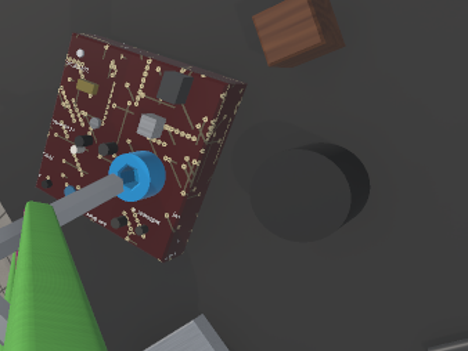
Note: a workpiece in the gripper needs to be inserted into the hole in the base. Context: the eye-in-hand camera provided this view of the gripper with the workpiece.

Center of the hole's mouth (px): [128, 177]
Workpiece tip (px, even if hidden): [114, 184]
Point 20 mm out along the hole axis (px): [98, 185]
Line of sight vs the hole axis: 34.3 degrees
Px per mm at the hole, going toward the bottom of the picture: 2.5
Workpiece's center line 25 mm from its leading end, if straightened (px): [71, 195]
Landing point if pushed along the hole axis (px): [138, 178]
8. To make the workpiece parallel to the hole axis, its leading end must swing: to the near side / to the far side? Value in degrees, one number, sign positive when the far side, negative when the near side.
-1.8
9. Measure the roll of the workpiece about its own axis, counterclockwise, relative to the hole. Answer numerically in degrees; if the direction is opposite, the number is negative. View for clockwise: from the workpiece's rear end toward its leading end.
-9.9
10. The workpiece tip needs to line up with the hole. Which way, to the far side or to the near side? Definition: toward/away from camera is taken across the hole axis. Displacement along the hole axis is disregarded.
Far side
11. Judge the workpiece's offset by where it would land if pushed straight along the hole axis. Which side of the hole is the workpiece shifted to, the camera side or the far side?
The camera side, 4.2 mm.
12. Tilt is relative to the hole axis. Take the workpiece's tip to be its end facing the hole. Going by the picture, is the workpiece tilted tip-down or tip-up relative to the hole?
tip-up
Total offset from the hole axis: 4.3 mm
